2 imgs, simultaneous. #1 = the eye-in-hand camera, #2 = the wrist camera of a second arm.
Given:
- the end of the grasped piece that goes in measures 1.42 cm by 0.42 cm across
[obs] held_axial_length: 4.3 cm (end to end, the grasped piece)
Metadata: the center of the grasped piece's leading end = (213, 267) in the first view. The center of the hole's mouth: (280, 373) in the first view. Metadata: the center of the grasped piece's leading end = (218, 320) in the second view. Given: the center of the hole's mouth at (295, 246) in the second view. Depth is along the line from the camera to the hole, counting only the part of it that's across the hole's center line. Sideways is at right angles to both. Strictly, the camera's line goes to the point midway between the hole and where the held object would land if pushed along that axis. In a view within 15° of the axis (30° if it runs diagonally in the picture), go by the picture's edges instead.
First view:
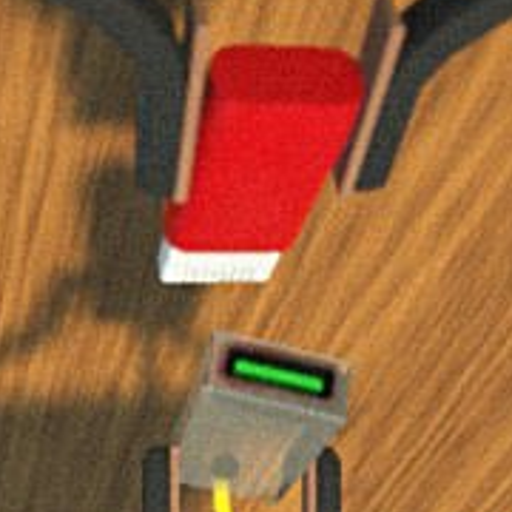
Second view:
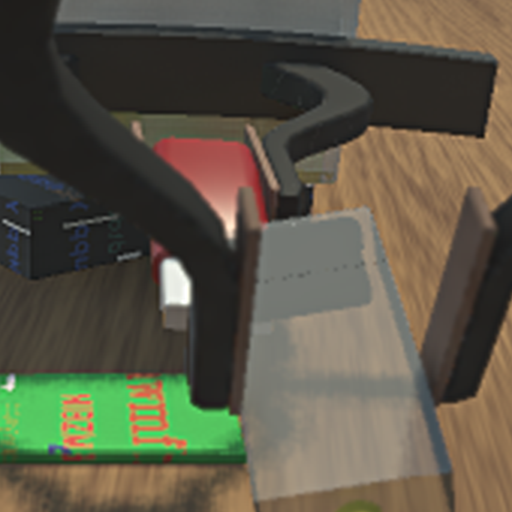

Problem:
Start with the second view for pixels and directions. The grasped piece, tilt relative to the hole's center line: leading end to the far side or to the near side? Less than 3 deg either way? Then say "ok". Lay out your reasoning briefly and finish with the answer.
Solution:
Leading end at (218, 320)
30 mm back along its center line: (206, 200)
If it were straight, that would be at (199, 196)
The difference has a component of 4.8 px to the far side
At about 5.68 px/mm, that's 4.8 / 5.68 = 0.8 mm
Its tail end leans asin(0.8 / 30) = 2° that way, so its leading end points to the near side
Answer: ok

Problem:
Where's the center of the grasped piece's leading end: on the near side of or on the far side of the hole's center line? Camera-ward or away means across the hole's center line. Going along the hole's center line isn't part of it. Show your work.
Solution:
The second view: leading end at (218, 320), hole at (295, 246)
The first view: leading end at (213, 267), hole at (280, 373)
Let g be the gap along the axis, d the offset away from the second view's camera, and s the offset to the right in the second view
s ≈ -11.0 mm
In the second view it looks -7.0 mm out along the axis: 0.58 g - 0.81 d - 0.05 s = -7.0
In the first view it looks 7.6 mm out along the axis: 0.4 g + 0.87 d + 0.3 s = 7.6
Solving: g = 2.7 mm, d = 11.3 mm
Answer: Far side

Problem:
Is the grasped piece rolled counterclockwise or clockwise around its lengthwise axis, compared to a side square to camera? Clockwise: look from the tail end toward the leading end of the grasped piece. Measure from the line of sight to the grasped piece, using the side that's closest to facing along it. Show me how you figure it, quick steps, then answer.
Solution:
Across its leading end, its midline runs from (163, 316) to (274, 323)
Square to the camera, that would run from (163, 324) to (274, 315)
So it's rolled about 10° counterclockwise
Answer: Counterclockwise

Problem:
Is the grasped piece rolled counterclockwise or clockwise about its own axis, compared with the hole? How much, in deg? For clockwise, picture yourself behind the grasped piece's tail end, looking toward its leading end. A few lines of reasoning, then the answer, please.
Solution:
Across its leading end, its midline runs from (163, 316) to (274, 323)
Matched to the hole, that would run from (164, 329) to (273, 311)
So it's rolled about 16° counterclockwise
Answer: Counterclockwise, 16 deg

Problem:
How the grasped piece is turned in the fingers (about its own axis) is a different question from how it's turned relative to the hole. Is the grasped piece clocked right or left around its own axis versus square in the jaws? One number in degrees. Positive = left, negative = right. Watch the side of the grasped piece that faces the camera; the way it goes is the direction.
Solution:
0
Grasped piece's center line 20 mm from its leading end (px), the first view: (243, 189)
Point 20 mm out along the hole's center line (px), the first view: (315, 312)
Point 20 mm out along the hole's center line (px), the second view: (273, 163)
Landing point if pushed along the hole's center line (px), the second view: (220, 333)
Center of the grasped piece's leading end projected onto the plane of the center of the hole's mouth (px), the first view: (210, 276)

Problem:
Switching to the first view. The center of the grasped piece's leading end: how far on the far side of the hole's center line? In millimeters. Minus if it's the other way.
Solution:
+8.6

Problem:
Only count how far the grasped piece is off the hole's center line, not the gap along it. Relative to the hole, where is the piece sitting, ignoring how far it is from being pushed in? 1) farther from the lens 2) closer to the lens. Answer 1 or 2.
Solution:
1
